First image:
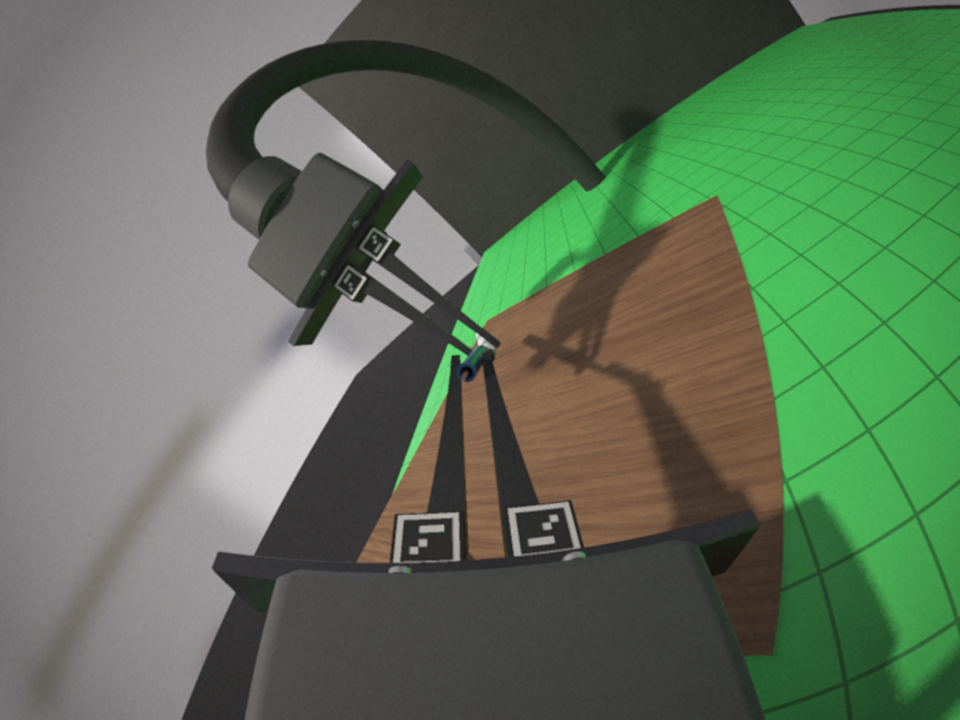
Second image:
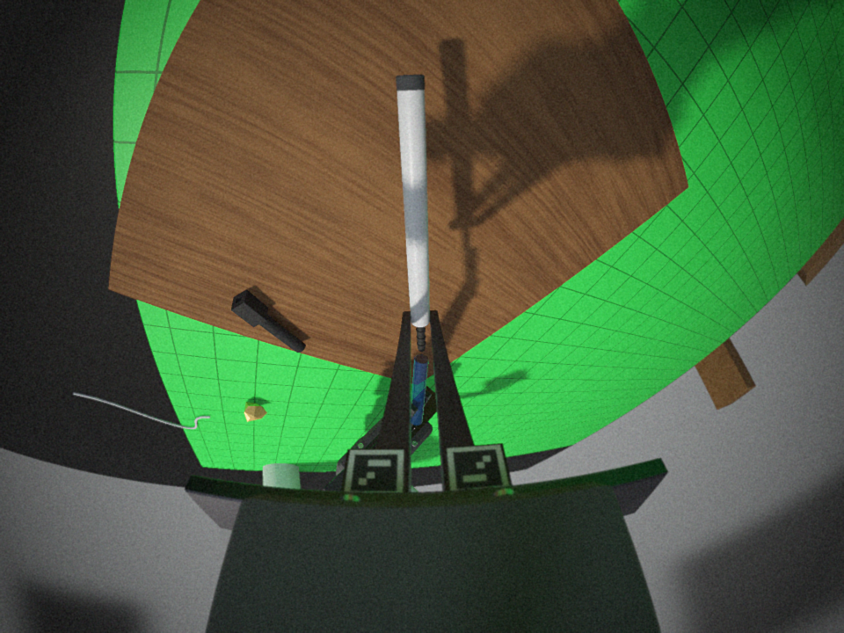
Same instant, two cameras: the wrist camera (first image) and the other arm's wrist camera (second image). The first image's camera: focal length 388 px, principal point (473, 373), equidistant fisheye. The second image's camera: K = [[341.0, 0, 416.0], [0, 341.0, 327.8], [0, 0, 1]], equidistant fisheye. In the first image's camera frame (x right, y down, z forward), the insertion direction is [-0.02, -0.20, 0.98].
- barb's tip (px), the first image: (491, 358)
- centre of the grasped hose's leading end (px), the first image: (481, 352)
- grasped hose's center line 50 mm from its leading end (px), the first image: (466, 372)
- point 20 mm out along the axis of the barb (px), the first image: (494, 365)
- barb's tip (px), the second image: (421, 349)
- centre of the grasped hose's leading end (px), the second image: (421, 358)
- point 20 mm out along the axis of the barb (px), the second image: (422, 373)
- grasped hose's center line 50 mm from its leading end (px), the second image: (416, 420)
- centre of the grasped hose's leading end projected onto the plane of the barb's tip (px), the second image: (421, 357)
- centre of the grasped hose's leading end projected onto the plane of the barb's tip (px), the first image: (481, 351)
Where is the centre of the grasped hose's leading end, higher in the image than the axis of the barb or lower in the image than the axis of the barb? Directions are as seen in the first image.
higher
